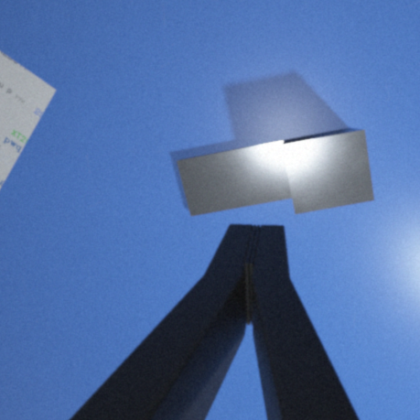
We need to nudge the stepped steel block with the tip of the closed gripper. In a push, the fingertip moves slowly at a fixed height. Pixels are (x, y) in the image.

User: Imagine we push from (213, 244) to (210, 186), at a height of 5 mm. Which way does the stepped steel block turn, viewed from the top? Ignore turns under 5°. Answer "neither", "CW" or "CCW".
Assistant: CW
